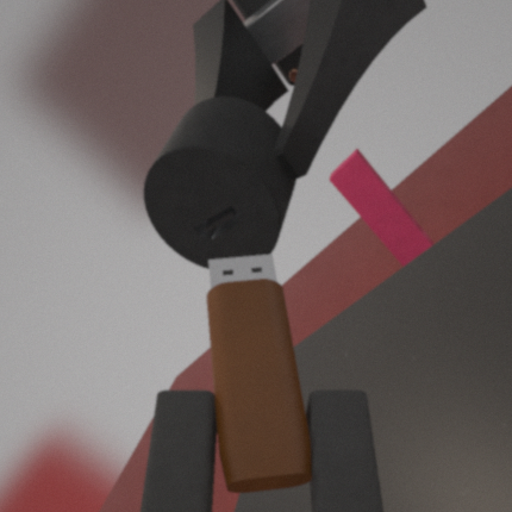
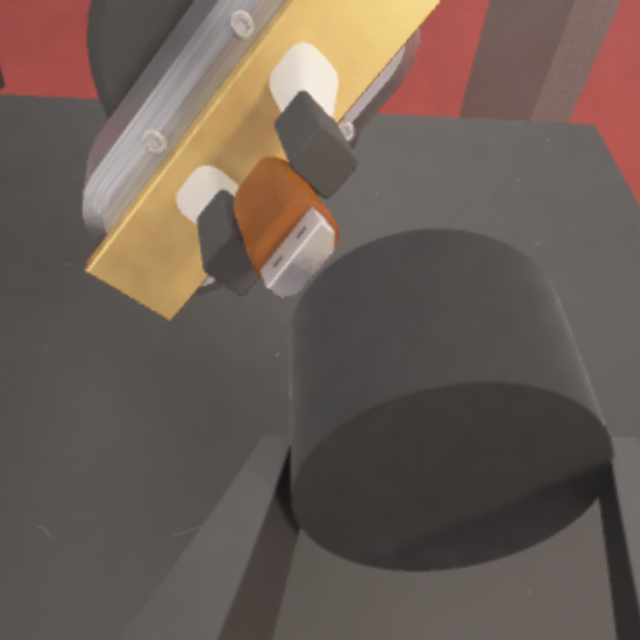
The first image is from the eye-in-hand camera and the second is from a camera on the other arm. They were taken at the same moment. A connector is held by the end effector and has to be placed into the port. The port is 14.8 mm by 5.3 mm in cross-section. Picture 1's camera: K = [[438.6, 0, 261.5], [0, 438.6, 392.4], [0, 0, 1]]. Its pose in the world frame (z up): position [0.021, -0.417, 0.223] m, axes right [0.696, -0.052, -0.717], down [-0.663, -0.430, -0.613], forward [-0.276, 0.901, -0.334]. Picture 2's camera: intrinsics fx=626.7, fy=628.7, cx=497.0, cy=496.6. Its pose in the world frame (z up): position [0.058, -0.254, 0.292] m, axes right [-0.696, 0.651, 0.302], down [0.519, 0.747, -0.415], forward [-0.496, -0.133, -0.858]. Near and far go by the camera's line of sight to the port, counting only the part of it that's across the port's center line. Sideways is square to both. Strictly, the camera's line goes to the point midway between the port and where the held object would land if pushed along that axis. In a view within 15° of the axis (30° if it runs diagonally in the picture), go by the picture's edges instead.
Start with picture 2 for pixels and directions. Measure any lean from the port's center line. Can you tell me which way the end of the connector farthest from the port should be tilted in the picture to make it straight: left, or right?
Right
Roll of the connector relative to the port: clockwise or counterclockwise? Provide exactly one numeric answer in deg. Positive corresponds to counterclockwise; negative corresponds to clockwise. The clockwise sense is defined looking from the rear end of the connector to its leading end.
-38
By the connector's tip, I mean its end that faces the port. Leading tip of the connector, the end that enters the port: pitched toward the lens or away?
Toward the lens
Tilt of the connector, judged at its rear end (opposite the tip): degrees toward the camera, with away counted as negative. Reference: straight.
-18°
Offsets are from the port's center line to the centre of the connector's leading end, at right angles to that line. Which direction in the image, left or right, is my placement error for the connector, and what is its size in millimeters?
Left, 17.0 mm
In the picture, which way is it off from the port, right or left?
left
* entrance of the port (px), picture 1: [217, 224]
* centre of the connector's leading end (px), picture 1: [240, 263]
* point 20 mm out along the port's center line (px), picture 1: [196, 274]
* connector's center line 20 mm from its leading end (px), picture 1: [250, 338]
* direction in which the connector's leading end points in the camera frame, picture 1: [-0.12, -0.89, 0.44]
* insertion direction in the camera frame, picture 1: [0.22, -0.82, 0.52]
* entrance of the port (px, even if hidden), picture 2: [430, 363]
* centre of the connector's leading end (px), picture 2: [305, 264]
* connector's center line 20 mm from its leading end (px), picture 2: [287, 229]
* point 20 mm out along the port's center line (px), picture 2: [413, 275]
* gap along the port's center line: 25.2 mm
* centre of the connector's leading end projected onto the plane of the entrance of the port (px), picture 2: [310, 376]
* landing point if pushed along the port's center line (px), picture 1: [265, 196]
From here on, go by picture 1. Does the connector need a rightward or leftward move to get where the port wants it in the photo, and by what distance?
Leftward, 8.7 mm
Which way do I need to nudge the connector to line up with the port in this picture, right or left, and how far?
Left, 8.7 mm
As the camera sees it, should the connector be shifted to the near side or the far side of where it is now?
the far side
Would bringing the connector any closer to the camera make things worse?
Yes
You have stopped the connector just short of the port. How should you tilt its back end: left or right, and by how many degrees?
Left, 21°
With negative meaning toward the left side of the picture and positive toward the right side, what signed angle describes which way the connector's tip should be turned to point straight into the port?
+21°
